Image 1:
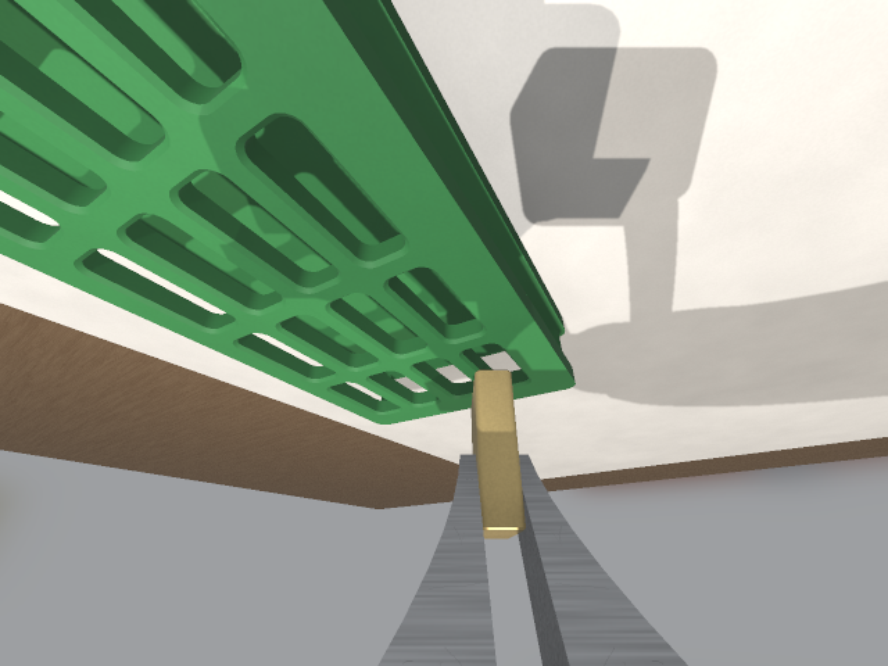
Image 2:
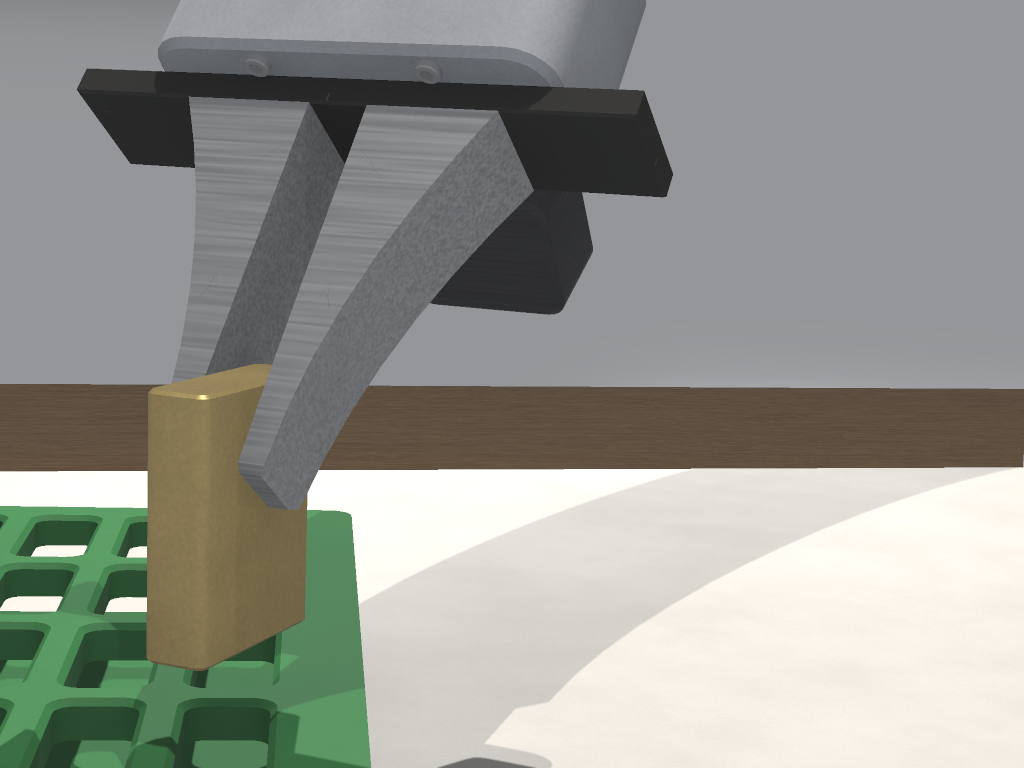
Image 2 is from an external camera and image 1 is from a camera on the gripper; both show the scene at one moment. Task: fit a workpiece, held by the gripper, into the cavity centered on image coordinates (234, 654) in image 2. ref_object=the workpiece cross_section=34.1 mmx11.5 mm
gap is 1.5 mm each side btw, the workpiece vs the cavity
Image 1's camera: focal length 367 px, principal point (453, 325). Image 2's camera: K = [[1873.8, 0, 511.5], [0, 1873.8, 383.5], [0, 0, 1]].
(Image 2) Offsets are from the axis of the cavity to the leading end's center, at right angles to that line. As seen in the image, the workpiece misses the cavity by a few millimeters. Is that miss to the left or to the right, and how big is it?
To the left, 1 mm
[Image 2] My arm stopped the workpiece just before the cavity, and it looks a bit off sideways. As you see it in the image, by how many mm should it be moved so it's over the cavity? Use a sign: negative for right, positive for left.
-1 mm
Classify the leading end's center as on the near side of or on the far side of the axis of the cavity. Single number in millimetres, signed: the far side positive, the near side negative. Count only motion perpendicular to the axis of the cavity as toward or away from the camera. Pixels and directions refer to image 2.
-34
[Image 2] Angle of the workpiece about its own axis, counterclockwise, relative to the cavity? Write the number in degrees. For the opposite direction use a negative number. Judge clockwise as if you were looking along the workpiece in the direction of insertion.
-29
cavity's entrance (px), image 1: (439, 311)
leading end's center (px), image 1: (489, 390)
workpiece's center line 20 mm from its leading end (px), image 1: (492, 448)
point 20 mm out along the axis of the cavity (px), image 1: (438, 370)
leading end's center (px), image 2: (228, 640)
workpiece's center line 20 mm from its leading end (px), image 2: (230, 524)
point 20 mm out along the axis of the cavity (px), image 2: (236, 549)
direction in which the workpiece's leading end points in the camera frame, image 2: [-0.04, 0.99, 0.16]
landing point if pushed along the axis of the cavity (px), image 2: (227, 715)
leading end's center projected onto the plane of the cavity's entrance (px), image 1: (487, 357)
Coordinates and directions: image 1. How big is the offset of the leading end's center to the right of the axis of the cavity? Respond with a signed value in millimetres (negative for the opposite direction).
16
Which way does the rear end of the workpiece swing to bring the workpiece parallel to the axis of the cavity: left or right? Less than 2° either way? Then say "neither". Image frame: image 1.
neither
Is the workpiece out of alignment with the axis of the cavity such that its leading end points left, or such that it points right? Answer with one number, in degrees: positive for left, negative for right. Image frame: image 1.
0
